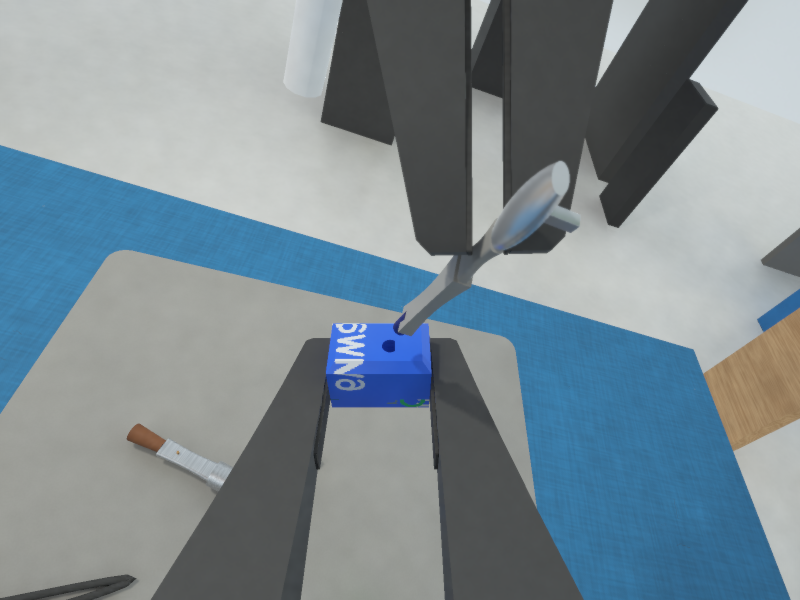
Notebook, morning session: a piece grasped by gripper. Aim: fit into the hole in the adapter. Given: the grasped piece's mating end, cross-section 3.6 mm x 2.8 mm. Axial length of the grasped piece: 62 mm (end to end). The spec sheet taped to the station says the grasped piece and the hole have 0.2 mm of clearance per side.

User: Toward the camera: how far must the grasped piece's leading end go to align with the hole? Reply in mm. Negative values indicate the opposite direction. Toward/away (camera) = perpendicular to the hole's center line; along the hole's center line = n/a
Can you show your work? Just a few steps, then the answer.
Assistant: Leading end at [400, 328], hole at [390, 345]
Gap along the axis ≈ 8.8 mm
Pushed straight in, it lands at [400, 352]
Its miss has a component of 6.2 px toward the camera
Scale that way ≈ 3.19 px/mm
Offset = 6.2 / 3.19 = 1.9 mm
=> -1.9

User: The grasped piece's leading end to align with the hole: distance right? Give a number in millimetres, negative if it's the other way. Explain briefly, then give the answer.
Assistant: Leading end at [400, 328], hole at [390, 345]
Gap along the axis ≈ 8.8 mm
Pushed straight in, it lands at [400, 352]
Its miss has a component of 10.3 px right
Scale that way ≈ 4.08 px/mm
Offset = 10.3 / 4.08 = 2.5 mm
=> -2.5

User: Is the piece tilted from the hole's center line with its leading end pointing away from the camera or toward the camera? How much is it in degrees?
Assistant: away, 25°

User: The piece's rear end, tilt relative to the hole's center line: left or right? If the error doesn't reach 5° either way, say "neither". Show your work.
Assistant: Leading end at [400, 328]
50 mm back along its center line: [509, 226]
If it were straight, that would be at [400, 114]
The difference has a component of 98.4 px right
At about 6.89 px/mm, that's 98.4 / 6.89 = 14.3 mm
Its rear end leans asin(14.3 / 50) = 17° that way, so its leading end points left
=> right

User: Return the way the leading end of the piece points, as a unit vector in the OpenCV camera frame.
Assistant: [-0.29, 0.33, 0.90]

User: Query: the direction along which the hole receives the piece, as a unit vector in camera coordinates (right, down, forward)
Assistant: [0.00, 0.71, 0.71]
